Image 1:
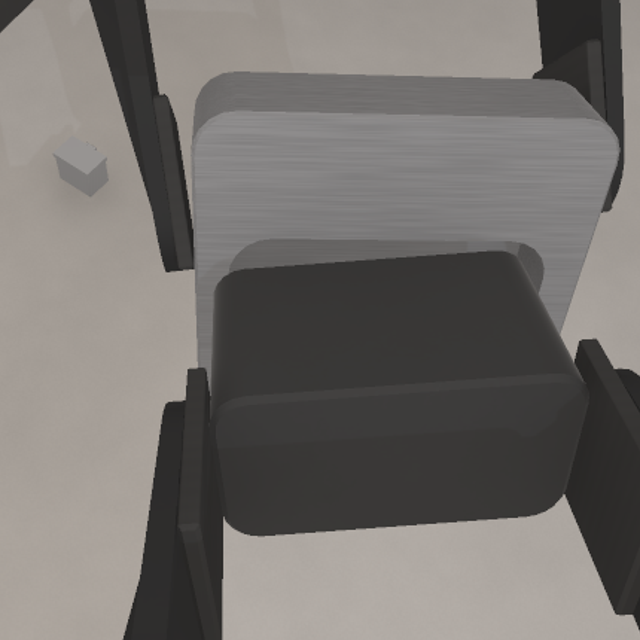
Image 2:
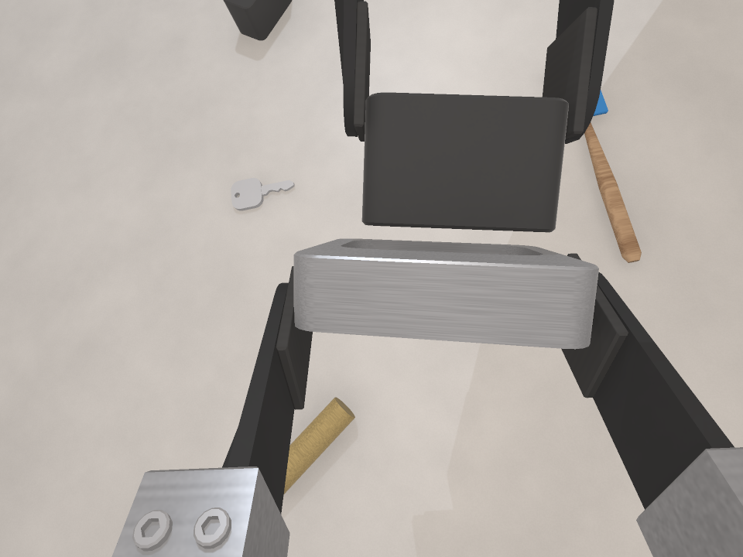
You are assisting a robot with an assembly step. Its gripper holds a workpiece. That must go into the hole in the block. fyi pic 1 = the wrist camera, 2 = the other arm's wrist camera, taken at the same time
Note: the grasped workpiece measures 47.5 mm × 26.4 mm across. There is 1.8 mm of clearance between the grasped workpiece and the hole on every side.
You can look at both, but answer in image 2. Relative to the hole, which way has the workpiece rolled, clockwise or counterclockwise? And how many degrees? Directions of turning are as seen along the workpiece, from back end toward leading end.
6 degrees counterclockwise
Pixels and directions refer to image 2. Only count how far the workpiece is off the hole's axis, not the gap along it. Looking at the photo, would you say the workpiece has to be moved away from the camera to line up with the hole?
Yes
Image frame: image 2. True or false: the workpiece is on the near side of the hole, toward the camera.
True
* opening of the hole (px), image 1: (381, 319)
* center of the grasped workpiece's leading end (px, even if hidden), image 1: (367, 328)
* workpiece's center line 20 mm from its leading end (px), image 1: (386, 412)
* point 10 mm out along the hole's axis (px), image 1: (390, 356)
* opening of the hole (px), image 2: (437, 246)
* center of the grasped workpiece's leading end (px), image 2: (451, 226)
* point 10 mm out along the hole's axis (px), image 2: (439, 210)
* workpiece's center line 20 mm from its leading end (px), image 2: (457, 149)
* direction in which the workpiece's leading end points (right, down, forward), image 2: [-0.04, 0.99, 0.17]
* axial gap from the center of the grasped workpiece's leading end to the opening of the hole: 6 mm
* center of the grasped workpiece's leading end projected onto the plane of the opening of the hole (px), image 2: (450, 247)
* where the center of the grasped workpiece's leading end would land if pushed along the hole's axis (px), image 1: (363, 308)
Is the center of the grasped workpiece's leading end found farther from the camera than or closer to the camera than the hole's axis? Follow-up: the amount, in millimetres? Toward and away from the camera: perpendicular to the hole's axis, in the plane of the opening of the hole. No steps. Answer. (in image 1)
3 mm closer
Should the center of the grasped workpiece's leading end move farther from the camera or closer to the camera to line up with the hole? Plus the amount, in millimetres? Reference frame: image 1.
3 mm farther
